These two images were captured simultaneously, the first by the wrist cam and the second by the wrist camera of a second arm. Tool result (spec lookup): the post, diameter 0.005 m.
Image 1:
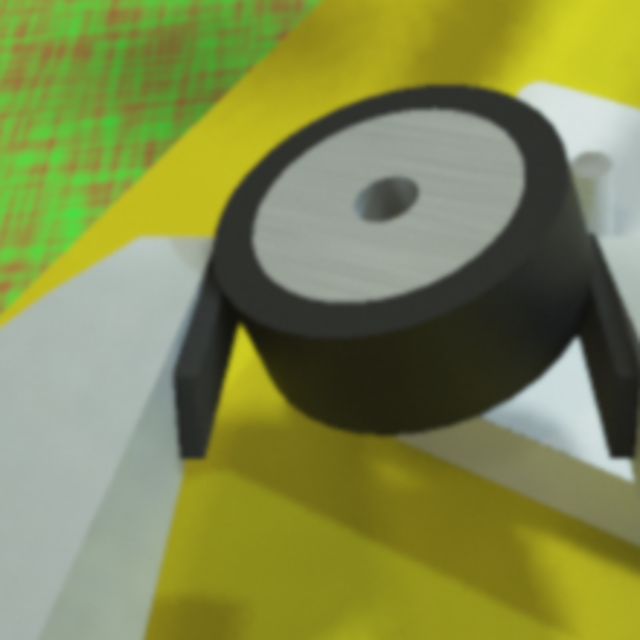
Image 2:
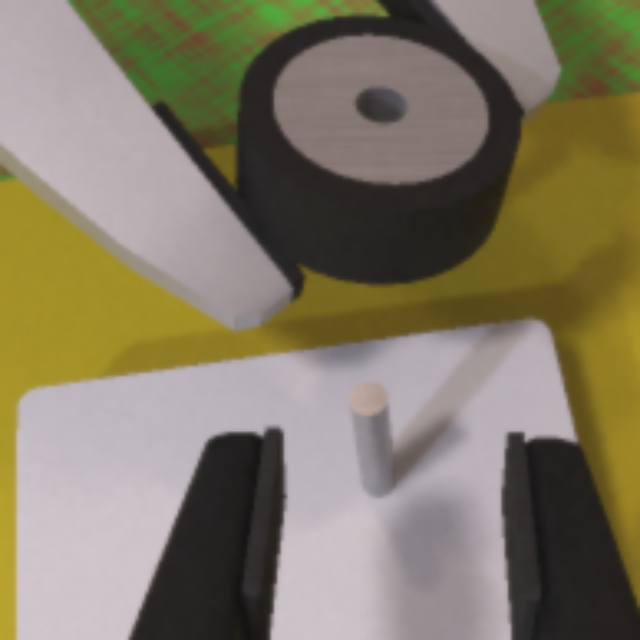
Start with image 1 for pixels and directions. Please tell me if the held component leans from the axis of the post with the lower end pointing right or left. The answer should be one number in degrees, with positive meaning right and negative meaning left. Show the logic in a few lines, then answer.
Lower end at (426, 302)
10 mm back along its center line: (400, 236)
If it were straight, that would be at (417, 237)
The difference has a component of 17.0 px left
At about 9.72 px/mm, that's 17.0 / 9.72 = 1.7 mm
Its back end leans asin(1.7 / 10) = 10° that way, so its lower end points right
=> 10
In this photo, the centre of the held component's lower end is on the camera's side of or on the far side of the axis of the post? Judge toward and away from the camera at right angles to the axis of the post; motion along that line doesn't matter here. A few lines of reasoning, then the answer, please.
Image 1: lower end at (426, 302), post at (591, 164)
Image 2: lower end at (368, 184), post at (368, 398)
Let g be the gap along the axis, d the offset away from image 1's camera, and s the offset to the right in image 1
s ≈ -19.9 mm
In image 1 it looks -14.6 mm out along the axis: 0.74 g + 0.67 d + 0.06 s = -14.6
In image 2 it looks 29.5 mm out along the axis: 0.5 g - 0.74 d - 0.45 s = 29.5
Solving: g = 4.4 mm, d = -24.8 mm
=> camera's side
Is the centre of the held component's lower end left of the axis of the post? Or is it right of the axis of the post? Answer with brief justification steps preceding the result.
Lower end at (426, 302), post at (591, 164)
Gap along the axis ≈ 4.4 mm
Pushed straight on, it lands at (430, 329)
Its miss has a component of 171.8 px left
Scale that way ≈ 8.64 px/mm
Offset = 171.8 / 8.64 = 19.9 mm
=> left
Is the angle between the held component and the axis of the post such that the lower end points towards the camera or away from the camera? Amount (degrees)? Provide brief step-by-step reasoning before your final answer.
Lower end at (426, 302)
10 mm back along its center line: (400, 236)
If it were straight, that would be at (417, 237)
The difference has a component of 4.1 px away from the camera
At about 6.94 px/mm, that's 4.1 / 6.94 = 0.6 mm
Its back end leans asin(0.6 / 10) = 3° that way, so its lower end points towards the camera
=> towards, 3°
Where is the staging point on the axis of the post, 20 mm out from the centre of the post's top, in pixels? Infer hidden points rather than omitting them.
(590, 31)
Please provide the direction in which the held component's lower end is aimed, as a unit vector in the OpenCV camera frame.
[0.28, 0.72, 0.64]
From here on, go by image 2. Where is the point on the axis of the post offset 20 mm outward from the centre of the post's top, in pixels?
(356, 311)
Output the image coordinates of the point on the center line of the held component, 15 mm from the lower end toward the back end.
(381, 106)
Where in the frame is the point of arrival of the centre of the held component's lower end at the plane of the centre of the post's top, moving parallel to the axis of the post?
(370, 203)
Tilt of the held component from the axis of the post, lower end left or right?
left
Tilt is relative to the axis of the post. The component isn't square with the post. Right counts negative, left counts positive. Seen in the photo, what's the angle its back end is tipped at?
-10°
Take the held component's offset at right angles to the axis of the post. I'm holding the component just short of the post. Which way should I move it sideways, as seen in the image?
Left.
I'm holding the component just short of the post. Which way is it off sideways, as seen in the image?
Right.
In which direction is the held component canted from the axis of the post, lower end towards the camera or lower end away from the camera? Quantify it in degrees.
towards, 3°
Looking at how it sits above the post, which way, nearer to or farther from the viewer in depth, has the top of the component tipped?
Away from the viewer
